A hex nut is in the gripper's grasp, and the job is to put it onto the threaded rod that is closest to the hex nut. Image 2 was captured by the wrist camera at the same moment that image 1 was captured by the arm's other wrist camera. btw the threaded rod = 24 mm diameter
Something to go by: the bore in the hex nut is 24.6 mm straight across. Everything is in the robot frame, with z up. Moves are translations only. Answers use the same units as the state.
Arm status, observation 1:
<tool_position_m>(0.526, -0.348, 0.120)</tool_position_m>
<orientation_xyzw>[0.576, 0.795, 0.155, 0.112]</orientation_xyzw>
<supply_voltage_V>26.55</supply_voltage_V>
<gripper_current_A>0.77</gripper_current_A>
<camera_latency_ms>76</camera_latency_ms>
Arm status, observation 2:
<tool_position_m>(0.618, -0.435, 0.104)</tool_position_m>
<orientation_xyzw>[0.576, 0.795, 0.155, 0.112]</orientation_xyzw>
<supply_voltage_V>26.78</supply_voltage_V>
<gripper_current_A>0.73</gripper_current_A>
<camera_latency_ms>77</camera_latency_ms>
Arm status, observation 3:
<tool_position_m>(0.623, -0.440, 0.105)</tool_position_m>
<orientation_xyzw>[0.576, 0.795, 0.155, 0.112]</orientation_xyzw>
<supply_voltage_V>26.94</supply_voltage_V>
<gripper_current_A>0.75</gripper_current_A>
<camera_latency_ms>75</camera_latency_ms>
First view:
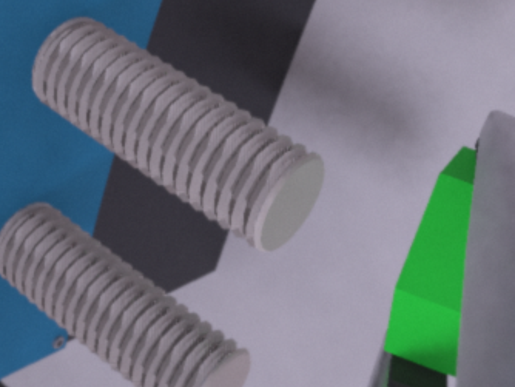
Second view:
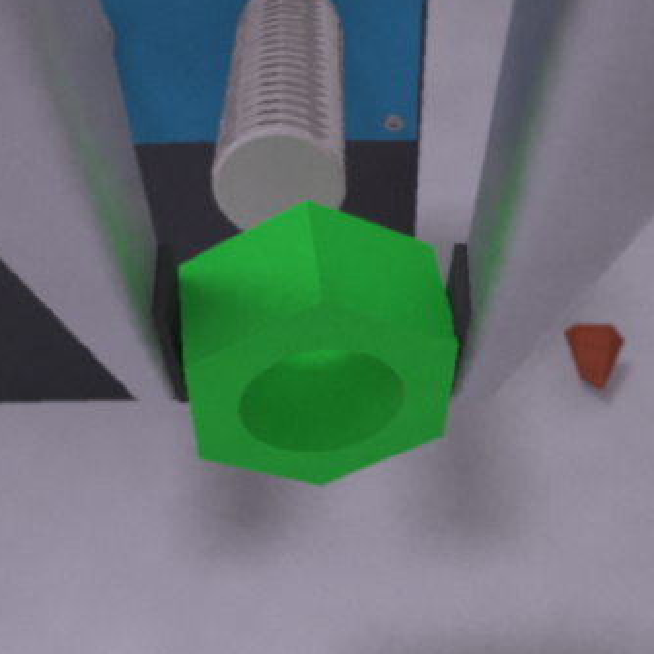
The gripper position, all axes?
(0.623, -0.440, 0.105)
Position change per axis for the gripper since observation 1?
(0.097, -0.092, -0.015)
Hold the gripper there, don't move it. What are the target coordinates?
(0.623, -0.440, 0.105)
